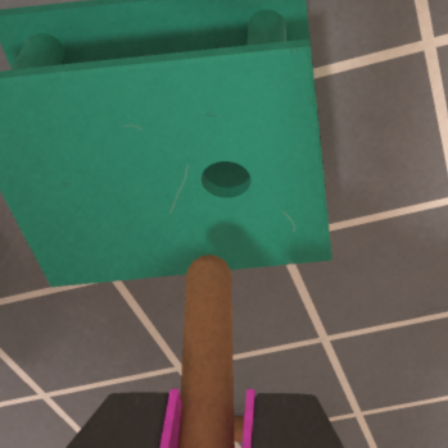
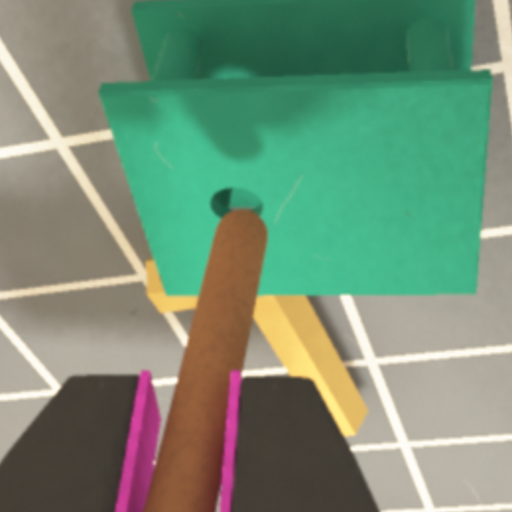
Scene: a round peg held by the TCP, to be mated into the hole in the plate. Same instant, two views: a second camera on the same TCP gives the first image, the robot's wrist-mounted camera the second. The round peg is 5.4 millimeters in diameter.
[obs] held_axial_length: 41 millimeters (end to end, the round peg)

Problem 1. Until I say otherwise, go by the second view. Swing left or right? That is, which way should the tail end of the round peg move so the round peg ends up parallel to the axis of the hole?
Right

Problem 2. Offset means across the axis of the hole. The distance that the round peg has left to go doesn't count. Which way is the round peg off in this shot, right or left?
It's off to the right.

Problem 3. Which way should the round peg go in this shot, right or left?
It should go left.

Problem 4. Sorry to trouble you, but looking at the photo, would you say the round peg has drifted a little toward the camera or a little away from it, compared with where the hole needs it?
toward

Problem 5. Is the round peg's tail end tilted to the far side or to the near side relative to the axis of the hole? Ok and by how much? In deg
Far side, 1°
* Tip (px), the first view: [209, 260]
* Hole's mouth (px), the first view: [226, 180]
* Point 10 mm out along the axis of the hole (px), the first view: [221, 238]
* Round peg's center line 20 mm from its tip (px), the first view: [206, 412]
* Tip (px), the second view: [246, 216]
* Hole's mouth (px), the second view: [236, 205]
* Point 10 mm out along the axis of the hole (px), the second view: [225, 276]
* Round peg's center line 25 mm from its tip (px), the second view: [192, 454]
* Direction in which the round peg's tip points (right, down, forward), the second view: [0.12, -0.63, 0.77]
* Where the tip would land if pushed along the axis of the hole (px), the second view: [253, 165]
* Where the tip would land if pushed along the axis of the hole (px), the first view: [212, 218]
